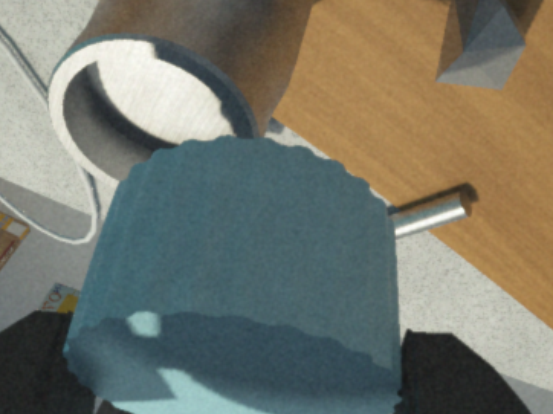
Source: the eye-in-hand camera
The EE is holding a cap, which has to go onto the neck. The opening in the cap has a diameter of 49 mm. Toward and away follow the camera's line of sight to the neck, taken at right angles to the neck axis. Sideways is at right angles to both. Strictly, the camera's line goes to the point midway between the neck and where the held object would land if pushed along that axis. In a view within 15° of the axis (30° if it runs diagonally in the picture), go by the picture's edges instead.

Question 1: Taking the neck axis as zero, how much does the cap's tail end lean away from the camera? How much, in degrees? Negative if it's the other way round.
-2
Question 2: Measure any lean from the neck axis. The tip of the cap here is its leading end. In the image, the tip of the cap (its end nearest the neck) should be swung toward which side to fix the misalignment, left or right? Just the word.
right
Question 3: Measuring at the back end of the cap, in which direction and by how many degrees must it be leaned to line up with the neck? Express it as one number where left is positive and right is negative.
+4°
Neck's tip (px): (146, 132)
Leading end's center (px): (250, 243)
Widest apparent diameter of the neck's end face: 216 px
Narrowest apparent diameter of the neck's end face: 150 px
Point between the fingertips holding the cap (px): (237, 345)
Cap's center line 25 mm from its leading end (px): (233, 366)
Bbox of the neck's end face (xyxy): [48, 41, 254, 204]
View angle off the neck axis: 48°
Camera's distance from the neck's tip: 11.3 cm
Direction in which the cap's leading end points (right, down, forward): [0.06, -0.81, 0.59]
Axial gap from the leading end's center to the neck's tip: 19 mm
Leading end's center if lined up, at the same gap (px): (114, 201)
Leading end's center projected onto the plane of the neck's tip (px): (268, 171)
